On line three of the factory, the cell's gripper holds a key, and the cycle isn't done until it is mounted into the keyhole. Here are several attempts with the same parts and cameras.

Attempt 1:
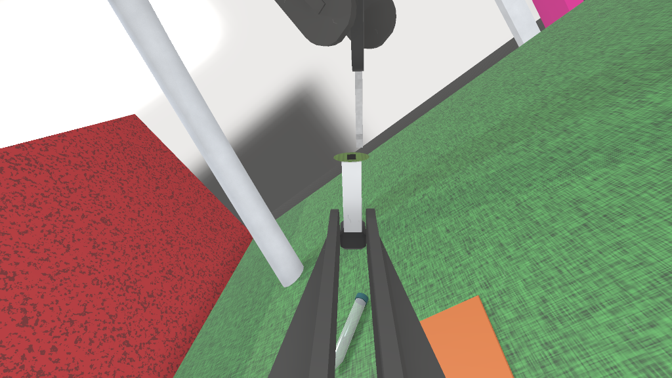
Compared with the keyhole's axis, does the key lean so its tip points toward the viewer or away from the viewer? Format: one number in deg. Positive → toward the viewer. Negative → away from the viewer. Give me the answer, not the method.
-8
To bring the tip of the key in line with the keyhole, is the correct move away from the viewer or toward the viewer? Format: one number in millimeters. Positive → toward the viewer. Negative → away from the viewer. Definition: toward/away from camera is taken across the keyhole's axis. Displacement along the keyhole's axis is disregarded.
1.7
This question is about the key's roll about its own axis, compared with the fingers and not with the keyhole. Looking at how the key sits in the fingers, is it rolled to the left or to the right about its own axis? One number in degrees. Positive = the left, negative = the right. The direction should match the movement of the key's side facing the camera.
-28
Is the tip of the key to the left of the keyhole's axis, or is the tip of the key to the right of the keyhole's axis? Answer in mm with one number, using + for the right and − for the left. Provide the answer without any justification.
2.8
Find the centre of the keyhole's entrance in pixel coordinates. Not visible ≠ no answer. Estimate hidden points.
[351, 156]
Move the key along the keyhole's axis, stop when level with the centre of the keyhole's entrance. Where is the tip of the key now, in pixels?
[359, 155]
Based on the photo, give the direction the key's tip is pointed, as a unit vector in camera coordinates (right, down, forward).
[0.05, 0.87, 0.49]

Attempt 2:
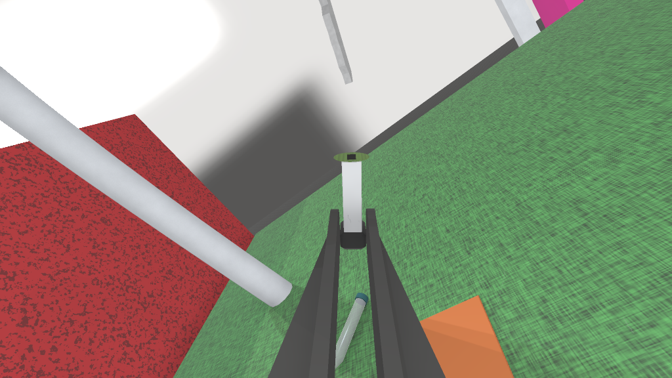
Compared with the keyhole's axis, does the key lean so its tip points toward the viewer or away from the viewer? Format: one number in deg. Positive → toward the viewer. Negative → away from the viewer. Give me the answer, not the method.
-3
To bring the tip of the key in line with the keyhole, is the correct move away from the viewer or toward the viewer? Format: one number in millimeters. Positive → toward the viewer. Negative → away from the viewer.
-0.1
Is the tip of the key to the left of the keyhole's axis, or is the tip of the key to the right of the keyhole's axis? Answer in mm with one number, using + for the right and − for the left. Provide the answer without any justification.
-0.3
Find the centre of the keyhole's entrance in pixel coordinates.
[351, 156]
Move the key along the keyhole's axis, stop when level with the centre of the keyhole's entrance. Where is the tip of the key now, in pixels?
[350, 157]
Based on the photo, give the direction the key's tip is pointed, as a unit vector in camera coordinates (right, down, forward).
[0.32, 0.87, 0.38]

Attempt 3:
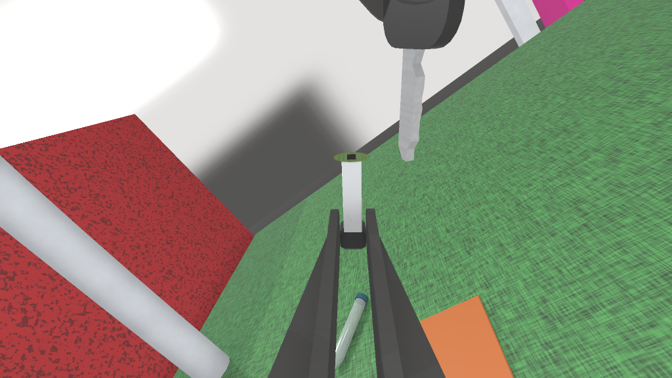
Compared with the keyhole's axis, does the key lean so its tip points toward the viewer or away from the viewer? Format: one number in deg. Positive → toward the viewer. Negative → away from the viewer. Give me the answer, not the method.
-5
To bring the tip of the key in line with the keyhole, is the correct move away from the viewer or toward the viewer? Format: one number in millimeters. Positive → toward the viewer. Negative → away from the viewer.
-26.7
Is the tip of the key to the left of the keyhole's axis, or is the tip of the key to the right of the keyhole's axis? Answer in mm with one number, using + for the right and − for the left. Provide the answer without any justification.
16.0
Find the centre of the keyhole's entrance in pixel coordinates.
[351, 156]
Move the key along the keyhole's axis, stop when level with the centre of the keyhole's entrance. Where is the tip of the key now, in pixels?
[406, 184]
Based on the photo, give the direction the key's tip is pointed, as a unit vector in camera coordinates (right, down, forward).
[0.04, 0.90, 0.44]

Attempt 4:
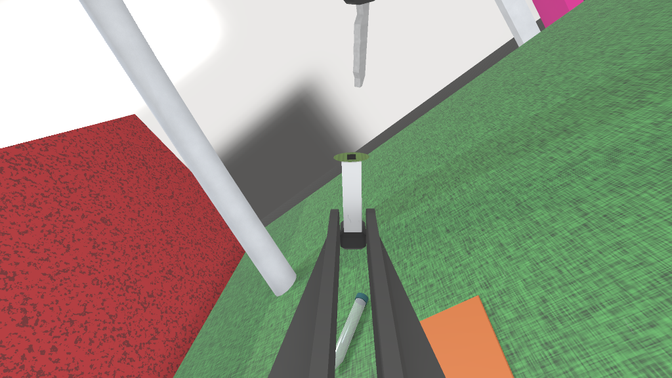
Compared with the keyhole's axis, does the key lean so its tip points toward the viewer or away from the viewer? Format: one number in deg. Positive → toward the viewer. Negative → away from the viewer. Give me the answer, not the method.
-15
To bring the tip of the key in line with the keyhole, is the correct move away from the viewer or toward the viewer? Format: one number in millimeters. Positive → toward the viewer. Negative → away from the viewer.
11.4
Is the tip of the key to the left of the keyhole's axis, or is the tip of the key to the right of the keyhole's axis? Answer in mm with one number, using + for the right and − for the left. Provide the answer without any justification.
2.7
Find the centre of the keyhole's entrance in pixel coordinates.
[351, 156]
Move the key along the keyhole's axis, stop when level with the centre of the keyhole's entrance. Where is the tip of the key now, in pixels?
[358, 148]
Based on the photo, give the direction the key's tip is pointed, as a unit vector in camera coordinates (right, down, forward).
[-0.01, 0.80, 0.60]

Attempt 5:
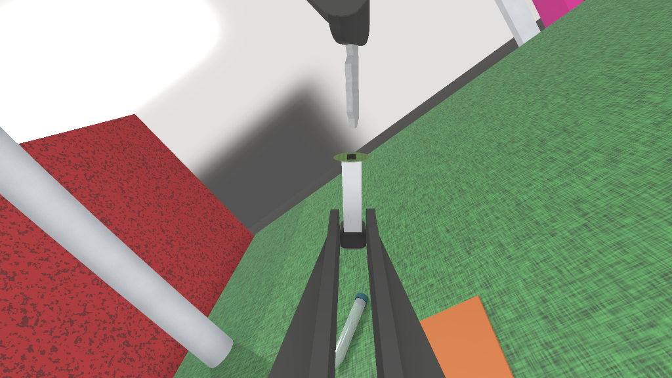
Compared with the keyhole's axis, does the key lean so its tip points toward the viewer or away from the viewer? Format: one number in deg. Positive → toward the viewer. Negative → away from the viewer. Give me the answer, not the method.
1
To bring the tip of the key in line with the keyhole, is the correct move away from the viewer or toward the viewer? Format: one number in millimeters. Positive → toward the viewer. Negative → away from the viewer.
1.5
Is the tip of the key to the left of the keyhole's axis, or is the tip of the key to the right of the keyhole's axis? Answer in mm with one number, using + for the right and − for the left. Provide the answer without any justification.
0.6
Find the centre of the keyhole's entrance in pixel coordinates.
[351, 156]
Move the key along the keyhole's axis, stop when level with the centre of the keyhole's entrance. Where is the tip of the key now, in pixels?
[353, 155]
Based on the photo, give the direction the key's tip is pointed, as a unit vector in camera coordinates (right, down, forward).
[0.03, 0.94, 0.34]

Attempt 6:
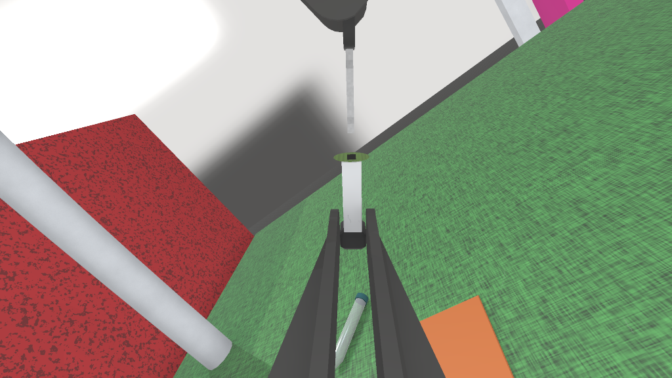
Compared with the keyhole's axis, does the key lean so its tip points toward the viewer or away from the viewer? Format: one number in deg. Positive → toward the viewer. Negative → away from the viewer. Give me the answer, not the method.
0
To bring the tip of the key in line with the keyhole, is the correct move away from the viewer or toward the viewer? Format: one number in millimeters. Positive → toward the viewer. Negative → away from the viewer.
0.0
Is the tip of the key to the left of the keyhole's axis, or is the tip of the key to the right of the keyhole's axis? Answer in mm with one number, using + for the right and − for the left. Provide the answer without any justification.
0.0
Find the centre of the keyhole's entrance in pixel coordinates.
[351, 156]
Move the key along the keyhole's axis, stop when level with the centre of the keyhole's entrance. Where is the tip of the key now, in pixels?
[351, 156]
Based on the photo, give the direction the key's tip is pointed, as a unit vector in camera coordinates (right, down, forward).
[0.04, 0.93, 0.36]

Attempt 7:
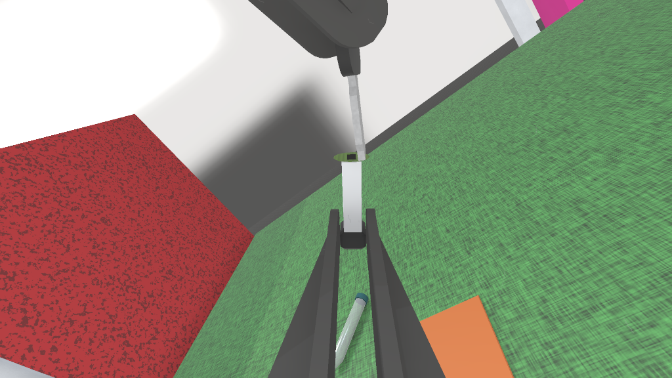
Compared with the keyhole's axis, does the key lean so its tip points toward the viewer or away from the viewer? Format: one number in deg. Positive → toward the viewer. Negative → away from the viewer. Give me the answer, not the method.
1
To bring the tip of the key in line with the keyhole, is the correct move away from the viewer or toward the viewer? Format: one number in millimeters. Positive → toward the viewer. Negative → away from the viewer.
-7.8
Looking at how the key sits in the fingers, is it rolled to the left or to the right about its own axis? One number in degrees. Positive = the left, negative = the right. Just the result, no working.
29
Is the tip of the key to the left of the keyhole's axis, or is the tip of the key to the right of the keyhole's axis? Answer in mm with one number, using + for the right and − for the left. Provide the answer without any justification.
3.4
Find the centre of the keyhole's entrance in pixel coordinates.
[351, 156]
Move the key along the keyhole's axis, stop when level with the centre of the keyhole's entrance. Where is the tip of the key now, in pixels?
[362, 163]
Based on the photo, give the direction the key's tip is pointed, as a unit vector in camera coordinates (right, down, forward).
[0.14, 0.93, 0.34]

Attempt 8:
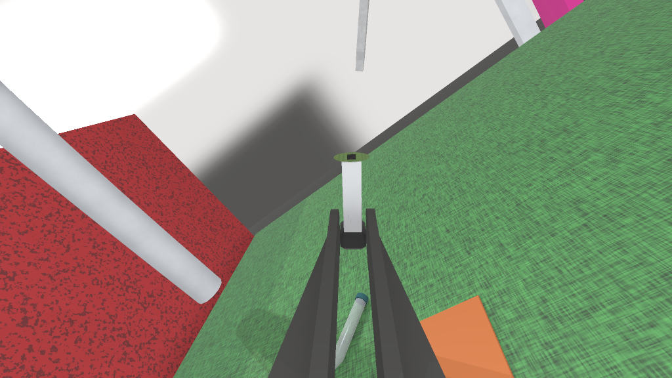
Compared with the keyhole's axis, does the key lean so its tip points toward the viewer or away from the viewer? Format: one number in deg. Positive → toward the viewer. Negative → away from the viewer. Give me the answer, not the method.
-9
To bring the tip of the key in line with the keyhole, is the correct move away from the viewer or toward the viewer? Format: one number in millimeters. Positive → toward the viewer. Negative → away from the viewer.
-5.7
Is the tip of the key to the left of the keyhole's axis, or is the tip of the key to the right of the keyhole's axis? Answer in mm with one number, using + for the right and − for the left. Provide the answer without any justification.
2.9
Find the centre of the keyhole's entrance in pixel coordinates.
[351, 156]
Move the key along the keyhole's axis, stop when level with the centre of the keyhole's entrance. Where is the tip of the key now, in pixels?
[360, 161]
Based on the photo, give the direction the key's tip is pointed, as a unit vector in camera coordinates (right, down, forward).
[-0.04, 0.86, 0.51]
